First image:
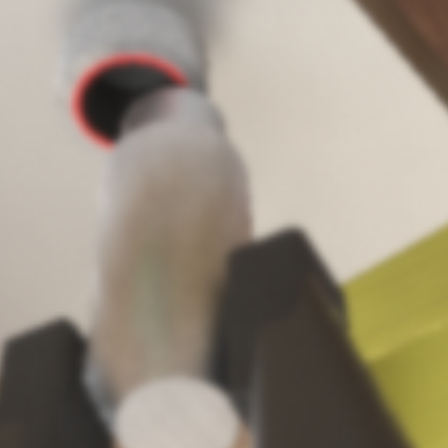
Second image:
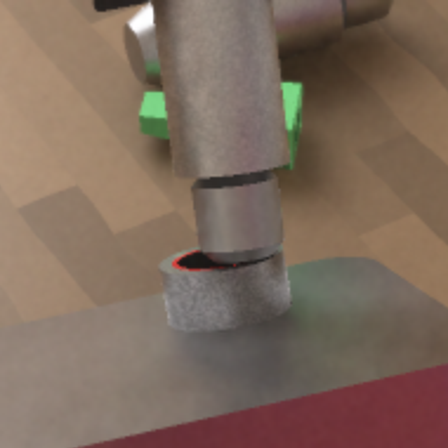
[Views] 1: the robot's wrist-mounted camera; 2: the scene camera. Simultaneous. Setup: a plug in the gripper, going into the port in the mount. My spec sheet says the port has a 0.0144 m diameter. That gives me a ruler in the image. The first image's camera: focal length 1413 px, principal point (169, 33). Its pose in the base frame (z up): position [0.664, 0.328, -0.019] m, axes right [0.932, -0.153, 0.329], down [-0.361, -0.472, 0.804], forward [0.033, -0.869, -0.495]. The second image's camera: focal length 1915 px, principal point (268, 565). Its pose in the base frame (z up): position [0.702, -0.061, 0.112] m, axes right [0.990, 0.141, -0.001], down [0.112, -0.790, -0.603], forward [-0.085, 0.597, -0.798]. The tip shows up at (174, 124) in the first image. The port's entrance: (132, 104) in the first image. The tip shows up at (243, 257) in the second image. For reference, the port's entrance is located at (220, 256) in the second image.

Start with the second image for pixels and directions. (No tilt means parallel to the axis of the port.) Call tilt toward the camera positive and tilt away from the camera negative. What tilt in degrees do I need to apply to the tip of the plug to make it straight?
-5°

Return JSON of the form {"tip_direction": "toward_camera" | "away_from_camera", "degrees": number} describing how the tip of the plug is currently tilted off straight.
{"tip_direction": "toward_camera", "degrees": 5}

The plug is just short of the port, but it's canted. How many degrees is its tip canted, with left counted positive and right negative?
+2°

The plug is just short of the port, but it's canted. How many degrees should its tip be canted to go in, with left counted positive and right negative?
-2°

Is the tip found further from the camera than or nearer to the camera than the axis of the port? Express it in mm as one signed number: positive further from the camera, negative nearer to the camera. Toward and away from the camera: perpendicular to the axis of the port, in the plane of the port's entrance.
-5.1

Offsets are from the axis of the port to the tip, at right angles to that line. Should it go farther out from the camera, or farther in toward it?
Farther out from the camera, 5.1 mm.
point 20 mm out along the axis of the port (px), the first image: (130, 202)
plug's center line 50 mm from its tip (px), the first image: (176, 384)
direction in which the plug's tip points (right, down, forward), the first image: [0.00, -0.47, 0.88]
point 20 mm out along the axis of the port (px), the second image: (200, 133)
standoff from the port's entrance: 0.5 mm
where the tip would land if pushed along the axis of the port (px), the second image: (244, 260)
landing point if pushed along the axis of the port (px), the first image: (174, 122)
